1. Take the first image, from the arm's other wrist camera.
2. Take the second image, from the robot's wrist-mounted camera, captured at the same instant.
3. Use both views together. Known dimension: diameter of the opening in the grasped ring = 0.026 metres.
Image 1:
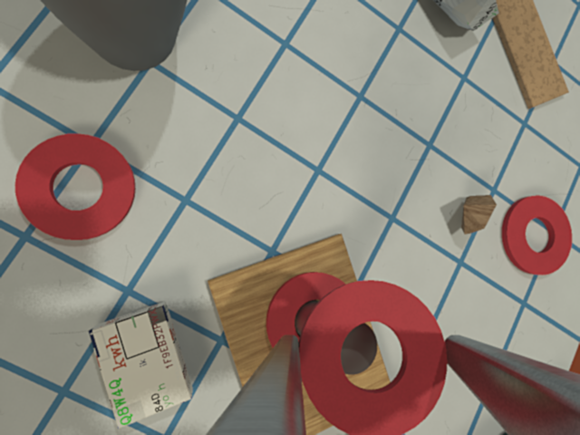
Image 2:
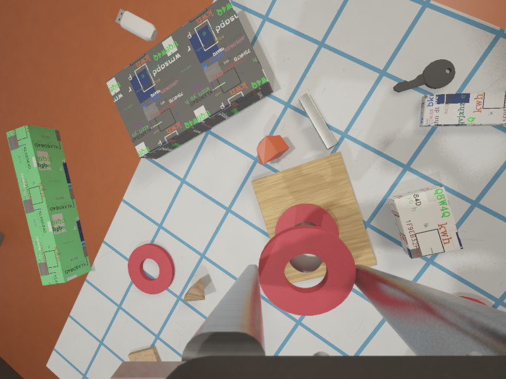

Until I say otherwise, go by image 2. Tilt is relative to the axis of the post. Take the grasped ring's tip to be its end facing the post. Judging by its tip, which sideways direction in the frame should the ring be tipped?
Right
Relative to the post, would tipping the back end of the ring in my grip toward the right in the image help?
No
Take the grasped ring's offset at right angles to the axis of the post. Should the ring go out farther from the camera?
No
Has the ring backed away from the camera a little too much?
Yes
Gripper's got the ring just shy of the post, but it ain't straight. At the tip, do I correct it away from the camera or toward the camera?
Away
